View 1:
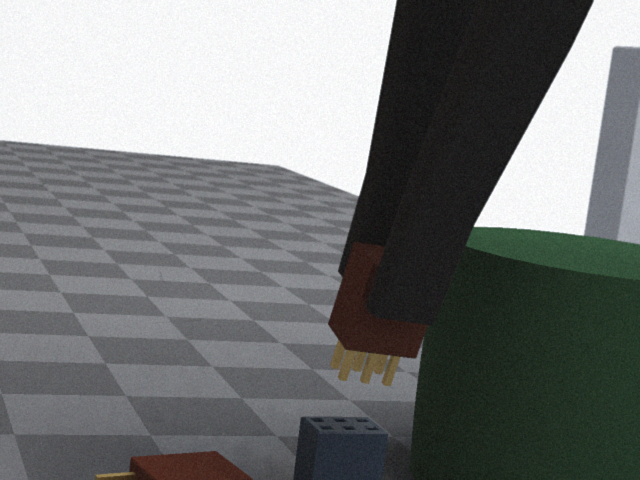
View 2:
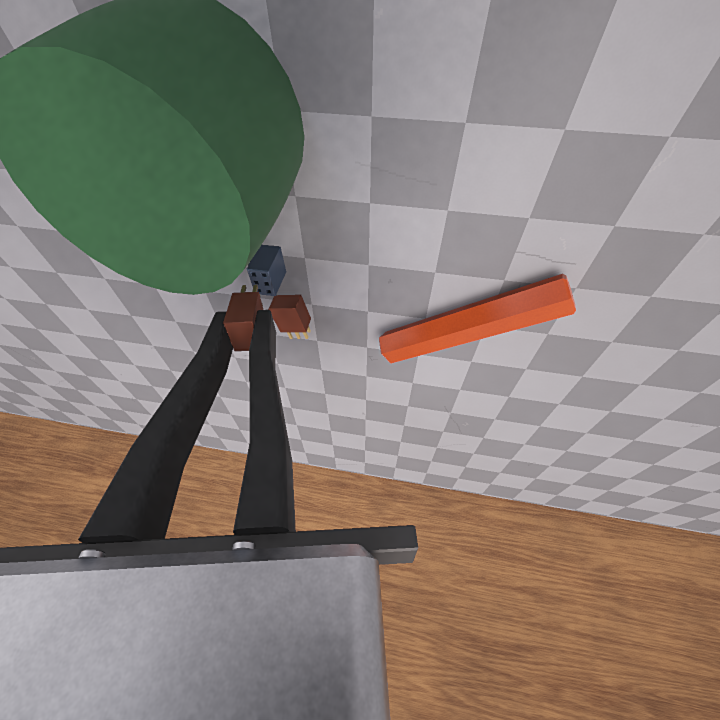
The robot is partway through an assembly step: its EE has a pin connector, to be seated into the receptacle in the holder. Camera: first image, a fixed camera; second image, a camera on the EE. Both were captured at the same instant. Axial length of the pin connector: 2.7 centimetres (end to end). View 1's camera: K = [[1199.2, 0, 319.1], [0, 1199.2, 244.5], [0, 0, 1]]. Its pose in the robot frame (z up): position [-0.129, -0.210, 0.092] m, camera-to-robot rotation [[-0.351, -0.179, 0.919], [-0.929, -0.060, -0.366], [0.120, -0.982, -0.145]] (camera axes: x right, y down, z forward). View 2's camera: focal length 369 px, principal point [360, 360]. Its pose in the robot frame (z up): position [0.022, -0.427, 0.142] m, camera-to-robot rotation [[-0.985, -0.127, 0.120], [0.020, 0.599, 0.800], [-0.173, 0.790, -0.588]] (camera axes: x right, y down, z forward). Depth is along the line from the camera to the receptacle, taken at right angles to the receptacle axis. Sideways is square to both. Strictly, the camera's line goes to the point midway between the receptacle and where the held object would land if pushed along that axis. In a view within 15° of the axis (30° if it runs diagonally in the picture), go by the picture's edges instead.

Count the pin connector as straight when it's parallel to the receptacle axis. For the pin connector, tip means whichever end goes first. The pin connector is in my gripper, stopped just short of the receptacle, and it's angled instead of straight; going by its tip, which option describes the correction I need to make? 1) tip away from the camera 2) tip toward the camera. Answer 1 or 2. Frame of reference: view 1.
2

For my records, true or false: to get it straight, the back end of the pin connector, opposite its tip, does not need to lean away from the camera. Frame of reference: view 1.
False

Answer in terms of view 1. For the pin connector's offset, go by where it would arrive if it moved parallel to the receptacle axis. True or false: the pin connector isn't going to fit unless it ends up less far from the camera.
True

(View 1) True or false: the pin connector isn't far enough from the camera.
False

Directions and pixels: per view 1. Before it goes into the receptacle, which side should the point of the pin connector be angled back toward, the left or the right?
It should be angled back toward the right.

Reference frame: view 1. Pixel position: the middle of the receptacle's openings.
[344, 423]

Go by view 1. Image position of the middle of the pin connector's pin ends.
[360, 375]

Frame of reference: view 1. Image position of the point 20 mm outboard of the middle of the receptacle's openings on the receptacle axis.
[356, 331]

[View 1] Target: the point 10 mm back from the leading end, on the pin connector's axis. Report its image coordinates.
[374, 333]

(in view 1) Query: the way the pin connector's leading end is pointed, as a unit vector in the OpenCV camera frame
[-0.28, 0.91, 0.31]

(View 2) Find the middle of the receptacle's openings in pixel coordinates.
[261, 283]

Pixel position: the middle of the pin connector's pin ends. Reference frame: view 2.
[252, 295]

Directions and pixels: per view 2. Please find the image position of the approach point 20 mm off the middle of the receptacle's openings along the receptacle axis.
[246, 313]

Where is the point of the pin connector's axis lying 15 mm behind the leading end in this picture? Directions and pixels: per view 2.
[247, 317]

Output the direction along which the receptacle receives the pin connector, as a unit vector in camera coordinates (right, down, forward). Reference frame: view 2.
[0.17, -0.79, 0.59]

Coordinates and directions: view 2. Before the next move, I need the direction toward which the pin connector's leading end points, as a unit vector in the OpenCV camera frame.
[-0.05, -0.74, 0.67]

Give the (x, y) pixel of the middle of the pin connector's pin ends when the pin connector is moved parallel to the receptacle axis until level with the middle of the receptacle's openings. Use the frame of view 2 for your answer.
[260, 280]

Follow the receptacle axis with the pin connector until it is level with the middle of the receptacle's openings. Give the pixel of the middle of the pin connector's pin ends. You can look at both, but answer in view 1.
[353, 424]
